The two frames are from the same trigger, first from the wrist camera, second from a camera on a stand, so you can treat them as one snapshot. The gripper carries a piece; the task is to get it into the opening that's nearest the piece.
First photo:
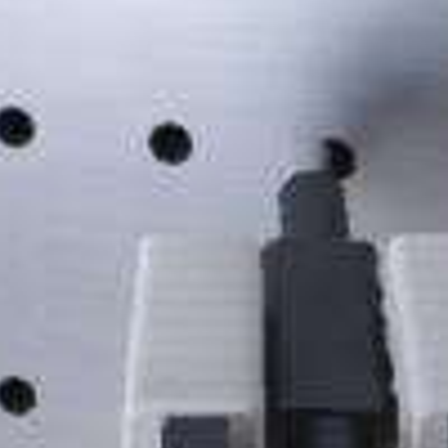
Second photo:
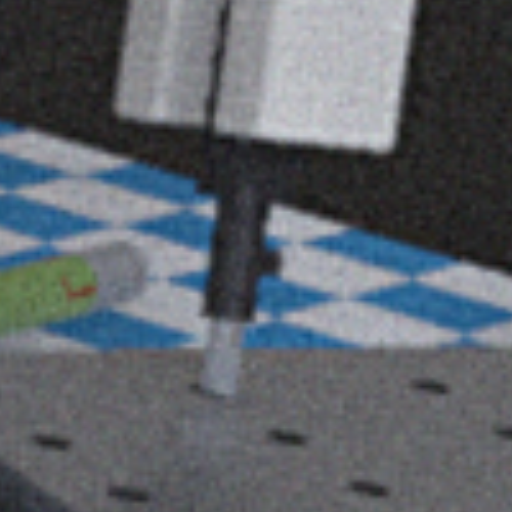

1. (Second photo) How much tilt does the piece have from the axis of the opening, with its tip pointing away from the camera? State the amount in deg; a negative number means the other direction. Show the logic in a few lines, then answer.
If it were straight, the piece would be seen about 74° from end-on
It's seen about 85° from end-on
Its back end leans 85 - 74 = 11° further from the camera, so its tip points nearer to the camera
So: -11
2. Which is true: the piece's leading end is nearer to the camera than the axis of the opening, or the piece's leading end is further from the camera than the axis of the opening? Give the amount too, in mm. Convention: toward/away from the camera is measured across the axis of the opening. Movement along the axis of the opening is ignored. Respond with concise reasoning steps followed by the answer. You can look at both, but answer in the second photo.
The second photo: tip at [216, 391], opening at [208, 389]
The first photo: tip at [308, 155], opening at [333, 160]
Let g be the gap along the axis, d the offset away from the second photo's camera, and s the offset to the right in the second photo
s ≈ 1.0 mm
In the second photo it looks -0.1 mm out along the axis: 0.96 g + 0.28 d = -0.1
In the first photo it looks -2.4 mm across the axis (right is positive): 0.94 d - 0.34 s = -2.4
Solving: g = 0.5 mm, d = -2.2 mm
So: nearer, 2.2 mm
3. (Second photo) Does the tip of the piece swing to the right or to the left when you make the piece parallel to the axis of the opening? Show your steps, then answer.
Tip at [216, 391]
20 mm back along its center line: [242, 216]
If it were straight, that would be at [249, 223]
The difference has a component of 8.7 px to the left
At about 9.09 px/mm, that's 8.7 / 9.09 = 1.0 mm
Its back end leans asin(1.0 / 20) = 3° that way, so its tip points to the right
So: left
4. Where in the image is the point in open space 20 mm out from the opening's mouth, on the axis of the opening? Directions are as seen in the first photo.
[300, 257]
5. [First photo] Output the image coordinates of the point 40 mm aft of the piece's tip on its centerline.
[328, 420]
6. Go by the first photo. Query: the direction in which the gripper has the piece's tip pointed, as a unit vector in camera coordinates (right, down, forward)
[0.00, -0.30, 0.95]
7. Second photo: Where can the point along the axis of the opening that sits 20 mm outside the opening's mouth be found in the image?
[241, 221]
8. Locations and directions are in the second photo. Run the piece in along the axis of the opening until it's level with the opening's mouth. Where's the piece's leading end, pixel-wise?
[216, 396]
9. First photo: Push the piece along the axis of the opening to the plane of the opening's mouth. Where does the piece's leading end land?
[309, 153]
